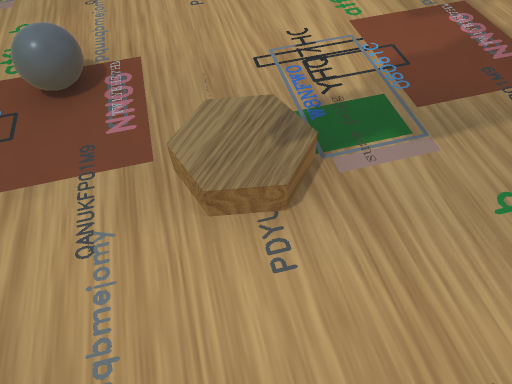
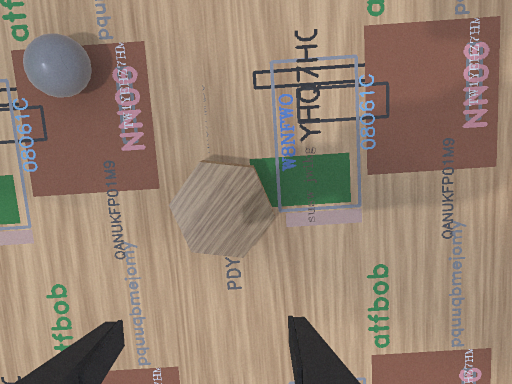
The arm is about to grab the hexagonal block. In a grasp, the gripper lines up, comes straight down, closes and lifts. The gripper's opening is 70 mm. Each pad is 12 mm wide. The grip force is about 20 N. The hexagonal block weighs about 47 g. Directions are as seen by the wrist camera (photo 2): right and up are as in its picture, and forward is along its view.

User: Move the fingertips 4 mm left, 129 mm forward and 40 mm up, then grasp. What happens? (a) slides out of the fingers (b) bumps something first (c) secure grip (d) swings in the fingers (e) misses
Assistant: b
